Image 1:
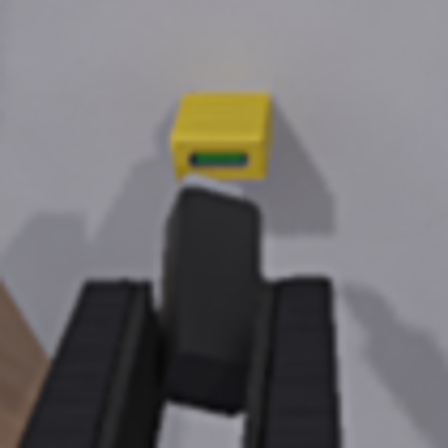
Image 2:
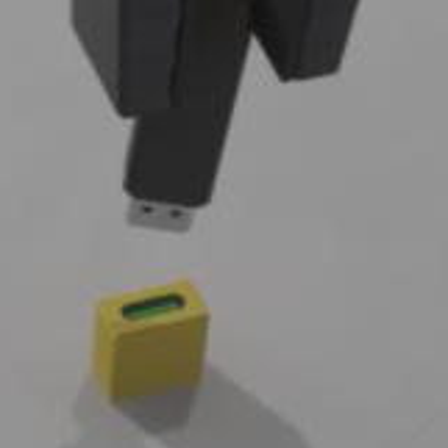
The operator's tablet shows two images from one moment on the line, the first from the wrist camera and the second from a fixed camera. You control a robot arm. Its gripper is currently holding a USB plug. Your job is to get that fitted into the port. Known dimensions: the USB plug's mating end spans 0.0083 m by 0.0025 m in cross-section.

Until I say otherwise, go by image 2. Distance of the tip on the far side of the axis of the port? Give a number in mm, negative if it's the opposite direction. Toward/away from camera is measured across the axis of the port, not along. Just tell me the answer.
3

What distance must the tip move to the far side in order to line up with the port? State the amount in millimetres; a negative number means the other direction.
-3

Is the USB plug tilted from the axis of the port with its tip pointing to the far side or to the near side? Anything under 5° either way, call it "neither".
neither

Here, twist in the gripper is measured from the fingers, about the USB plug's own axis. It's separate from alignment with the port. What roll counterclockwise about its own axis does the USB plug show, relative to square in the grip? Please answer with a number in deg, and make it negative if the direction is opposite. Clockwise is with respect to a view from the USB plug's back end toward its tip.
-24

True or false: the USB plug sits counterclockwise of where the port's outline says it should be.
False.

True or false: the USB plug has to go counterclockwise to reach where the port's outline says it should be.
True.
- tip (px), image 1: [213, 186]
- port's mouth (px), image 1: [218, 160]
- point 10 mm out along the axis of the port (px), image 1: [210, 200]
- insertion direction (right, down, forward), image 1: [-0.02, -0.52, 0.85]
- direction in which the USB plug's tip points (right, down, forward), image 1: [-0.12, -0.51, 0.85]
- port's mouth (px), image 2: [153, 306]
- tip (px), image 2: [157, 224]
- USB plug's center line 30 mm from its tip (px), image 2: [201, 36]
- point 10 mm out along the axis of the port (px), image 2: [158, 252]
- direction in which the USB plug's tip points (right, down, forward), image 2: [-0.16, 0.69, 0.71]
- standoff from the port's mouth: 11 mm
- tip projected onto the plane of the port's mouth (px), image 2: [151, 287]
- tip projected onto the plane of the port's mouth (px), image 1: [223, 140]

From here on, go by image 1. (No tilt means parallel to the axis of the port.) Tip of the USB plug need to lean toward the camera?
Yes

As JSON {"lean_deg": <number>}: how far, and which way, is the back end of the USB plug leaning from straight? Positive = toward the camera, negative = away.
{"lean_deg": 2}
